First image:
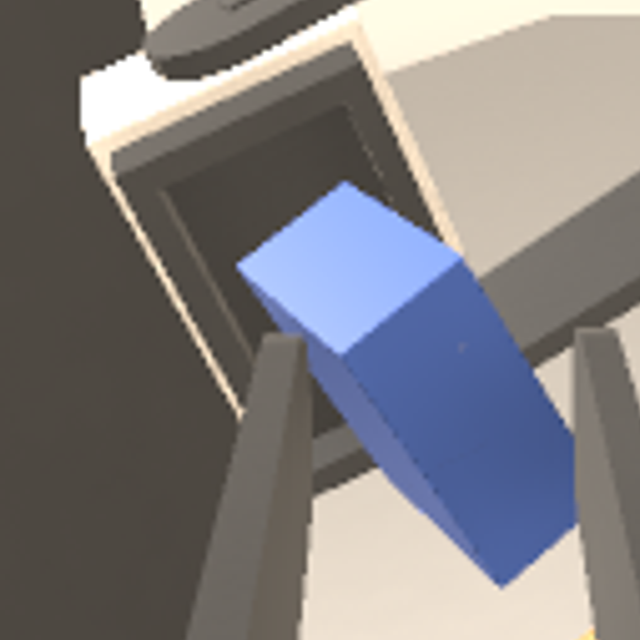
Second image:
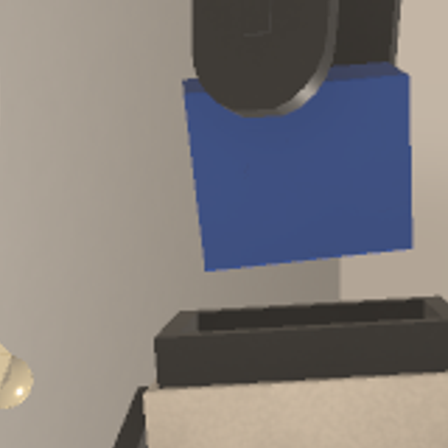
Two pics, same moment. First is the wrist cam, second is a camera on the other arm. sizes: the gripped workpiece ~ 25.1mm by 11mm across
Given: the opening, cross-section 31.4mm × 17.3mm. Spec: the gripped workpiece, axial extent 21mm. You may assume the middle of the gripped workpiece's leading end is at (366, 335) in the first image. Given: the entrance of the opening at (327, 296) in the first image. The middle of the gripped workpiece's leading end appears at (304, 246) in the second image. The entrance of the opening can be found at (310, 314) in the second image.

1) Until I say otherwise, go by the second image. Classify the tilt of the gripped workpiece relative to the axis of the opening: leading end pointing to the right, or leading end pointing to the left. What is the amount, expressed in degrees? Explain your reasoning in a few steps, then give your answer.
Leading end at (304, 246)
10 mm back along its center line: (298, 167)
If it were straight, that would be at (299, 165)
The difference has a component of 1.0 px to the left
At about 8.22 px/mm, that's 1.0 / 8.22 = 0.1 mm
Its rear end leans asin(0.1 / 10) = 1° that way, so its leading end points to the right
Answer: right, 1 degree

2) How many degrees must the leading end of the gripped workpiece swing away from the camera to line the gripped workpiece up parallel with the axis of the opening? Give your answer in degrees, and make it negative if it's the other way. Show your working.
If it were straight, the gripped workpiece would be seen about 86° from end-on
It's seen about 71° from end-on
Its rear end leans 86 - 71 = 15° nearer to the camera, so its leading end points further from the camera
Answer: -15

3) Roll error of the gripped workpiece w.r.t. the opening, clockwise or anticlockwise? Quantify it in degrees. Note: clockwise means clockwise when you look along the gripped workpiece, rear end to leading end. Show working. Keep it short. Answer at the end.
Across its leading end, its midline runs from (203, 257) to (402, 235)
Matched to the opening, that would run from (203, 253) to (404, 239)
So it's rolled about 7° anticlockwise
Answer: anticlockwise, 7 degrees

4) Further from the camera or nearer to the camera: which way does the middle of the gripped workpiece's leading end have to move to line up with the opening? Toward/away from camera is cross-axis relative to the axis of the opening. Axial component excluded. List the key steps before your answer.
The second image: leading end at (304, 246), opening at (310, 314)
The first image: leading end at (366, 335), opening at (327, 296)
Let g be the gap along the axis, d the offset away from the second image's camera, and s the offset to the right in the second image
s ≈ -0.3 mm
In the second image it looks 8.6 mm out along the axis: 0.99 g + 0.14 d = 8.6
In the first image it looks 1.9 mm across the axis (right is positive): -1.0 d - 0.1 s = 1.9
Solving: g = 9.0 mm, d = -1.9 mm
Answer: further

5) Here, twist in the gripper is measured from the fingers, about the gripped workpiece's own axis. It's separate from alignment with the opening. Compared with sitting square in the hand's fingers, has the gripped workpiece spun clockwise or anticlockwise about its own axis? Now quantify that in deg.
anticlockwise, 30 degrees

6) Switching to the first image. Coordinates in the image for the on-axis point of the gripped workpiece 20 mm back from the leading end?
(480, 427)

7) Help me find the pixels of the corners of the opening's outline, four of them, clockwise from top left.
(157, 190), (345, 102), (480, 391), (310, 472)

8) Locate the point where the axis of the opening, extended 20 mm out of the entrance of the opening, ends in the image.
(369, 408)

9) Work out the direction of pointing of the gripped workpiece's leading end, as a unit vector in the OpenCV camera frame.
[-0.47, -0.28, 0.84]

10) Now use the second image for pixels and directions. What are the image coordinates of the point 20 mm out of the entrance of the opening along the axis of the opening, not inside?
(301, 156)

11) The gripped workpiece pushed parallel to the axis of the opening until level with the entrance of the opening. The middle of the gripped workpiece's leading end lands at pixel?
(308, 317)

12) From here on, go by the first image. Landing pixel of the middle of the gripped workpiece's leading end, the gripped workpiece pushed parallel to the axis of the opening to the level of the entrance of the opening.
(348, 289)

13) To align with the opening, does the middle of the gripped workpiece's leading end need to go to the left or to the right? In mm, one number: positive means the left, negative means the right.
1.9

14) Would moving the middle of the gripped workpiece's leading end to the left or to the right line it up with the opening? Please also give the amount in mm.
left, 1.9 mm
